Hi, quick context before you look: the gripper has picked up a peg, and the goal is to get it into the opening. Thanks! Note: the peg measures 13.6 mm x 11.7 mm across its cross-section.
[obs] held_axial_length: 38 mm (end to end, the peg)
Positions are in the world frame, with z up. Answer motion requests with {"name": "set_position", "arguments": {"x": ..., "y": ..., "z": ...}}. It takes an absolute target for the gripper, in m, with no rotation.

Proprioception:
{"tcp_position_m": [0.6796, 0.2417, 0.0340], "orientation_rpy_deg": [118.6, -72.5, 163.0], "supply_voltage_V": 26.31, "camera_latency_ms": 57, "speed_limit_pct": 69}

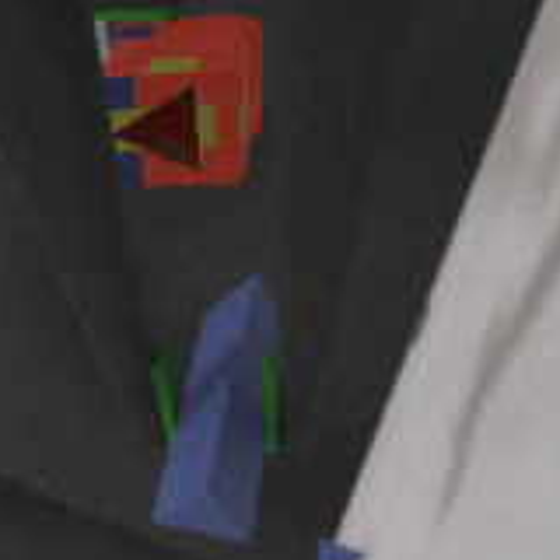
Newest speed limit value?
69%
